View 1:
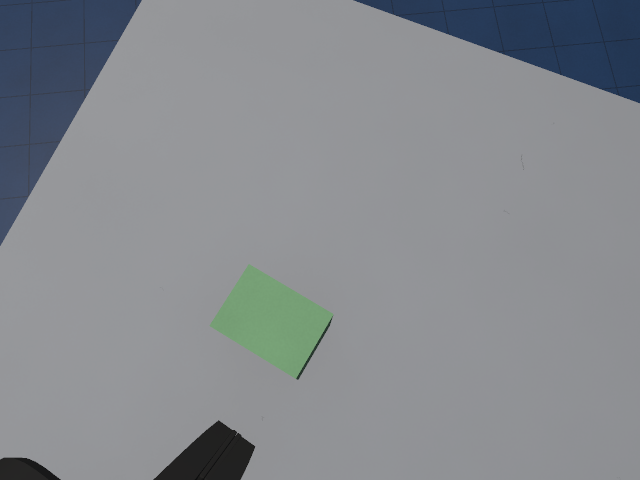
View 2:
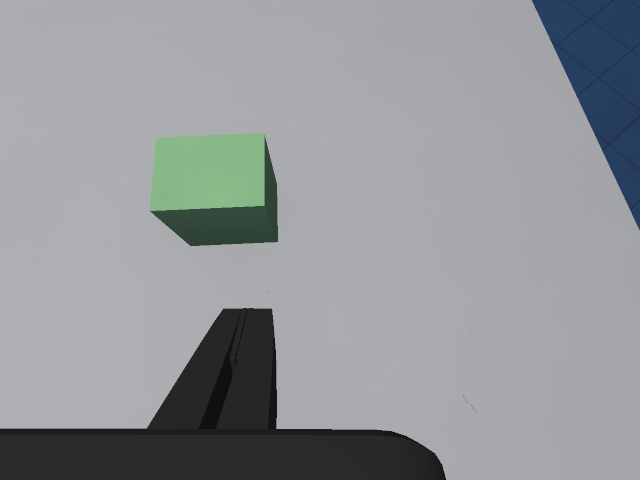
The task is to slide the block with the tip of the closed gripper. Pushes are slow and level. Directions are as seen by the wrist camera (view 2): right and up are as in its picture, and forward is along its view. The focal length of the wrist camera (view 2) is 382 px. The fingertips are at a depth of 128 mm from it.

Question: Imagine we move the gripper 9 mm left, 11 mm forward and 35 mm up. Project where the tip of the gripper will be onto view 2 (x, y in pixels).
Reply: [229, 218]

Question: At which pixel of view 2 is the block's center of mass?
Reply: [223, 195]

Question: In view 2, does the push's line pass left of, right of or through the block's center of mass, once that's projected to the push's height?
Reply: Through it

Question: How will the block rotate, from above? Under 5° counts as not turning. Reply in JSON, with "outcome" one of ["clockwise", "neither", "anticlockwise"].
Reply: {"outcome": "neither"}
